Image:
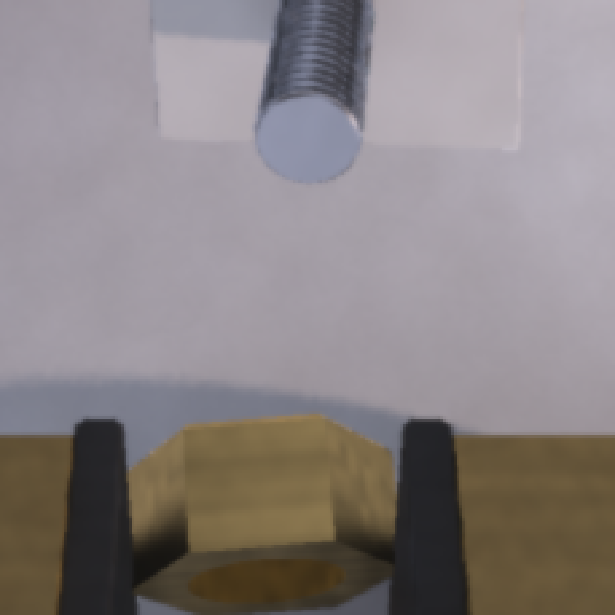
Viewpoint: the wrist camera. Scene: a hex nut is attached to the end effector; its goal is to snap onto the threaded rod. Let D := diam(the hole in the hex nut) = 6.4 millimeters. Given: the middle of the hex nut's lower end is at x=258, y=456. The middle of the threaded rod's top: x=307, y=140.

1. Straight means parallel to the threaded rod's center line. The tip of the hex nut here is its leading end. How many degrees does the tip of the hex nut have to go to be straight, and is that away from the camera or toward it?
29.2°, away from the camera

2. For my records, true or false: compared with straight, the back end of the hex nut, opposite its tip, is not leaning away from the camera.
False

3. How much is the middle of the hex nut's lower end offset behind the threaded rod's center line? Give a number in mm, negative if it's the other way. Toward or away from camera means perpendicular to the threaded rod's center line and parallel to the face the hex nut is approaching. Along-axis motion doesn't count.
-1.5

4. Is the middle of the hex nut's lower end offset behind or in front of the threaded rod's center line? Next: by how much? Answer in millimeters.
in front, 1.5 mm
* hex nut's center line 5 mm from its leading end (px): x=266, y=578
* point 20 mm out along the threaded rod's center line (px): x=272, y=380
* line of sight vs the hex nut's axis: 71.5°

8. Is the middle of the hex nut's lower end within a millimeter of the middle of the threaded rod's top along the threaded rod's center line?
no
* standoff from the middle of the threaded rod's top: 26.7 mm
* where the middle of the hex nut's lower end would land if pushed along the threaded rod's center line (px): x=308, y=116
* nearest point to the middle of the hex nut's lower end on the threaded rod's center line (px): x=257, y=483
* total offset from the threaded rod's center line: 1.5 mm
